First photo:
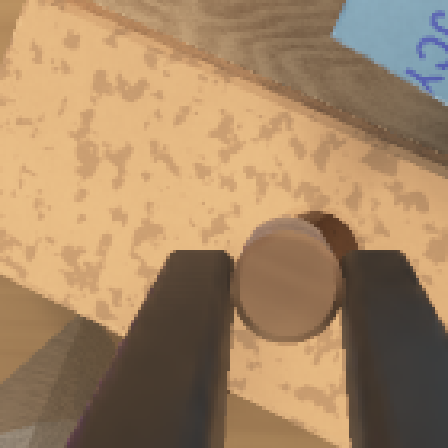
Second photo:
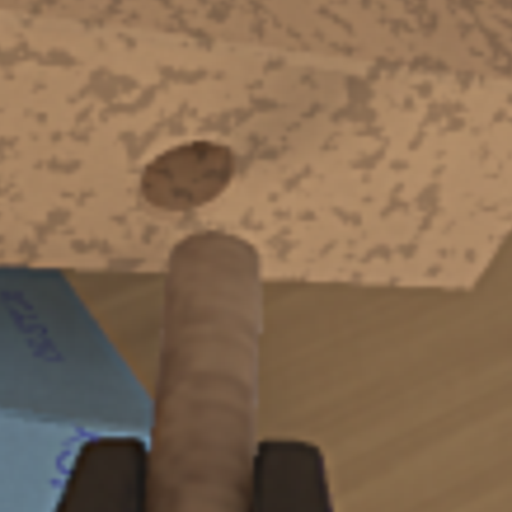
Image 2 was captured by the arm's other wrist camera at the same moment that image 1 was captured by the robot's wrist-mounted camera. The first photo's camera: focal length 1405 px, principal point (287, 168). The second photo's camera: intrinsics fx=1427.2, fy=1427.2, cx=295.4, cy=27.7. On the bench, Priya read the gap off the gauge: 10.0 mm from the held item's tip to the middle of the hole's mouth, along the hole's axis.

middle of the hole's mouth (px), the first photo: (313, 258)
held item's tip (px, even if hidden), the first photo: (286, 260)
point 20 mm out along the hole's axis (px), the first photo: (255, 270)
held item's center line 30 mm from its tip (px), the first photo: (287, 286)
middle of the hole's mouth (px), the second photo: (190, 182)
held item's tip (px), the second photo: (215, 256)
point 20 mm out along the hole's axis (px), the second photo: (242, 335)
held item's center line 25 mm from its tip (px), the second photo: (200, 485)
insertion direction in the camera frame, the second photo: [-0.30, -0.64, 0.71]
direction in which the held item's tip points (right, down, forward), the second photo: [0.01, -0.66, 0.75]
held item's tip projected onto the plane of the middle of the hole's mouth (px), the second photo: (190, 184)
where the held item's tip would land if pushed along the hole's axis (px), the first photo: (313, 255)
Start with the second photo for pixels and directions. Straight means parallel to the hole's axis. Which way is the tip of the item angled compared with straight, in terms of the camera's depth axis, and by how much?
Away from the camera, 4°
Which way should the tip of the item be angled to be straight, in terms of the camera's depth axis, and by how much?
Toward the camera, 4°
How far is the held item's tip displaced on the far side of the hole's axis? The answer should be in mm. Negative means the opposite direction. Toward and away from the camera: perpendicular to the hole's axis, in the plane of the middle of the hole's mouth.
0
